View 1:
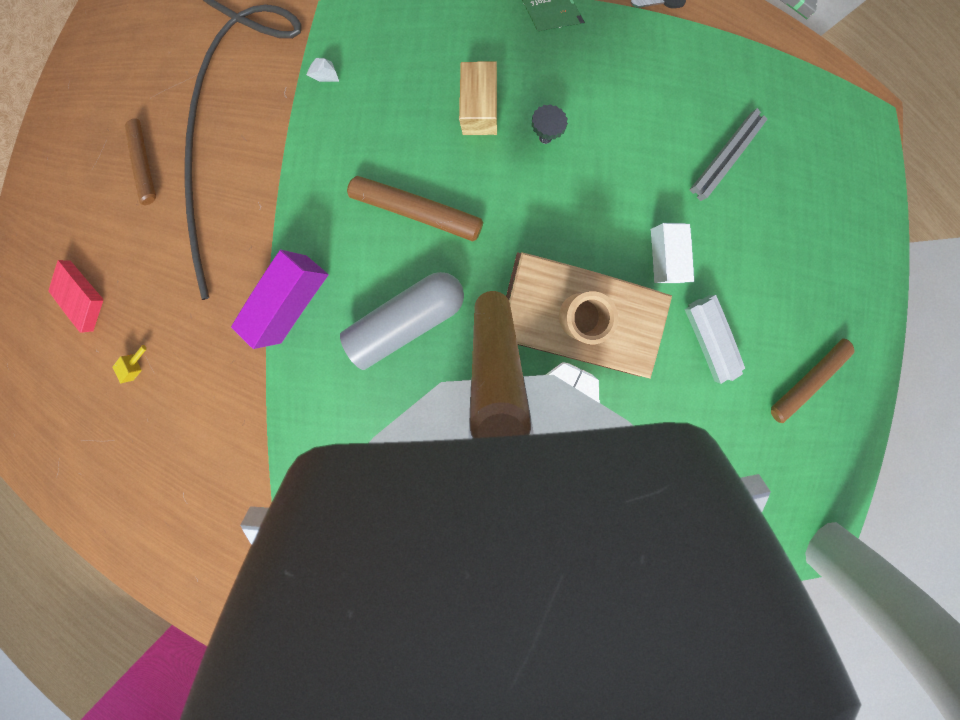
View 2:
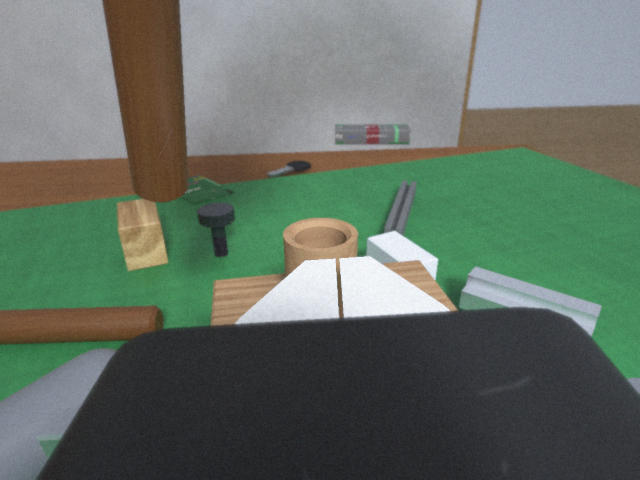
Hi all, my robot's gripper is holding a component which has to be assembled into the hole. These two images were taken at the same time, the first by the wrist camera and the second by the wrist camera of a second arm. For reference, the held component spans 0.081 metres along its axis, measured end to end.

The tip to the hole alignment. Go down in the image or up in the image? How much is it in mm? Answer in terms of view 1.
Down, 4.6 mm
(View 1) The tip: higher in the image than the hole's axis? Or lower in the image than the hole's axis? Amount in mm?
Higher, 4.6 mm
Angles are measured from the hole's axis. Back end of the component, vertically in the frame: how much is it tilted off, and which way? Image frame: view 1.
20°, down
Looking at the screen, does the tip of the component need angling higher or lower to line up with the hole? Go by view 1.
Lower
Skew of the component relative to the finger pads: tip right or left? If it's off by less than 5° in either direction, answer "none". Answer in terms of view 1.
none
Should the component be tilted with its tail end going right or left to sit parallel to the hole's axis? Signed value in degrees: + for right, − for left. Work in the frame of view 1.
-2
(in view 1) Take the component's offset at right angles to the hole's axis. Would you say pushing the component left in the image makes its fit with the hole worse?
Yes
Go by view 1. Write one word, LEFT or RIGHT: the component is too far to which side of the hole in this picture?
LEFT
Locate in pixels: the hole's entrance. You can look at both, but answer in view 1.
(592,317)
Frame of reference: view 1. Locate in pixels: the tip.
(492,306)
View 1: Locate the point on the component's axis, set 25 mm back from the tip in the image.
(494,332)
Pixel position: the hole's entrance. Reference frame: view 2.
(320,233)
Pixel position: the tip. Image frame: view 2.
(161,189)
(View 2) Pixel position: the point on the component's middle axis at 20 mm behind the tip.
(154,122)
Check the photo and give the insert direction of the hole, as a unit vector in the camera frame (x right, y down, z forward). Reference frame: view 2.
[0.01, 0.89, 0.46]
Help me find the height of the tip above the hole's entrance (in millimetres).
20.1 mm
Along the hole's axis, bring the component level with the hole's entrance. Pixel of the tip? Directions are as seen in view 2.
(173,255)
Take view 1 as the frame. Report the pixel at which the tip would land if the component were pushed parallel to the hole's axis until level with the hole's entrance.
(493,306)
